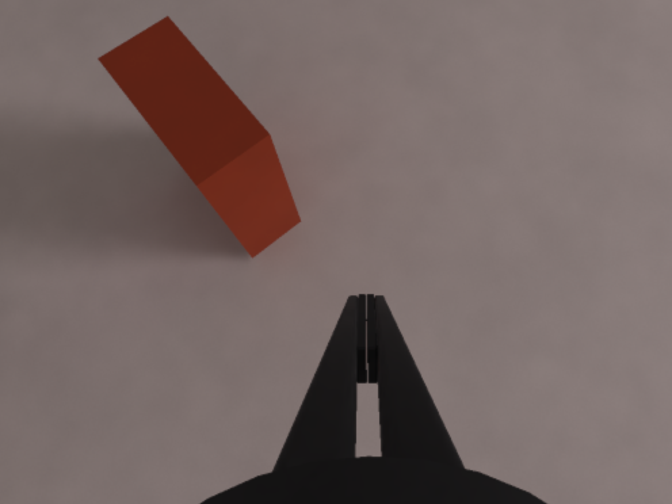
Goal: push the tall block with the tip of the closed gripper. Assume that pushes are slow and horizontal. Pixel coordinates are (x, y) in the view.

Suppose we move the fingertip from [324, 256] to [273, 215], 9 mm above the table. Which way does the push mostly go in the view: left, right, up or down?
left

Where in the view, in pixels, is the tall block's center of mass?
[215, 153]

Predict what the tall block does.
It slides along with almost no turn.
